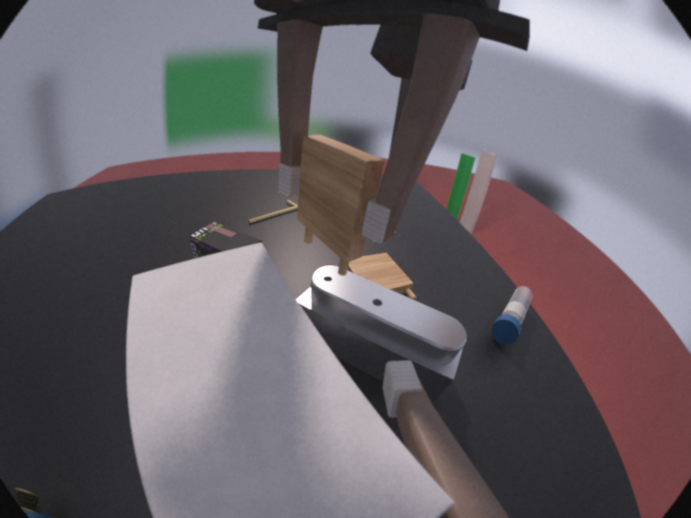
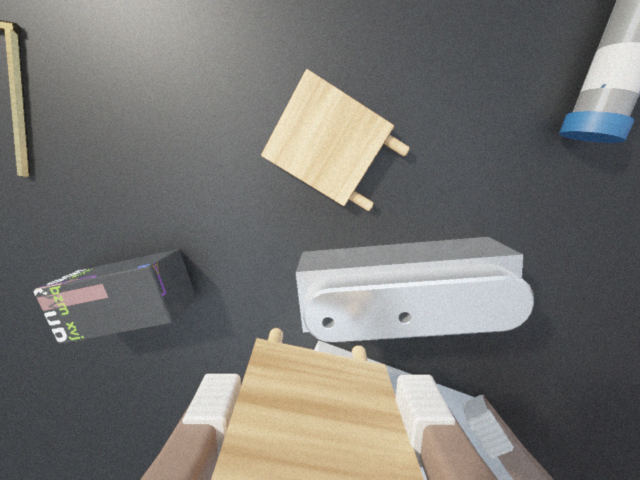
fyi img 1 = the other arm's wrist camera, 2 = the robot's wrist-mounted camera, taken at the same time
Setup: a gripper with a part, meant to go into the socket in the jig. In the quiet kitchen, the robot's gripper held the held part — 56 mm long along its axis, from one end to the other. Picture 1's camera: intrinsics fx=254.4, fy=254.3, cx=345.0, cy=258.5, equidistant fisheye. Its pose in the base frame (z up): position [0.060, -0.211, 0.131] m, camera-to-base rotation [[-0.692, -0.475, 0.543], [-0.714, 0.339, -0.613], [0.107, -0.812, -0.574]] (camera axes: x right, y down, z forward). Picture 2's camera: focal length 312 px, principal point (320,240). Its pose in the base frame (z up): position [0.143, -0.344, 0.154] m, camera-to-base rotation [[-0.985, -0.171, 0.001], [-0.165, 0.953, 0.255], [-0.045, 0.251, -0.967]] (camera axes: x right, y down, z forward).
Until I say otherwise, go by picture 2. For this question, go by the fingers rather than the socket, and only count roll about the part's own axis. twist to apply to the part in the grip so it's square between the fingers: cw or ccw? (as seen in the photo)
ccw

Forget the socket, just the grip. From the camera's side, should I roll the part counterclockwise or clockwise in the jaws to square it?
counterclockwise

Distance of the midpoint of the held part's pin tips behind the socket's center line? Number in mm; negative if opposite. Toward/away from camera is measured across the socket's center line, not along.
0.6

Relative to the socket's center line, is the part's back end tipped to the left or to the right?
Right

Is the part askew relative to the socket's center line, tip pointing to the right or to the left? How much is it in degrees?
3.5° left

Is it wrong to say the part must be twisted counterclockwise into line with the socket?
No
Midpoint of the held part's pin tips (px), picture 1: (323,256)
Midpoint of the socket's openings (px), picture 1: (351,290)
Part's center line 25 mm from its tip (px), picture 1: (329,212)
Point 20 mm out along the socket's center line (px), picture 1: (357,258)
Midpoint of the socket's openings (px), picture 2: (366,320)
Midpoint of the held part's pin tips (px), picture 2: (317,342)
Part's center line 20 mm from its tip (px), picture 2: (318,381)
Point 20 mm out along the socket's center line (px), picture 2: (372,351)
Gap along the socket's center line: 12.8 mm
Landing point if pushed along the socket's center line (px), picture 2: (319,323)
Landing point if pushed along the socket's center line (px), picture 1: (322,276)
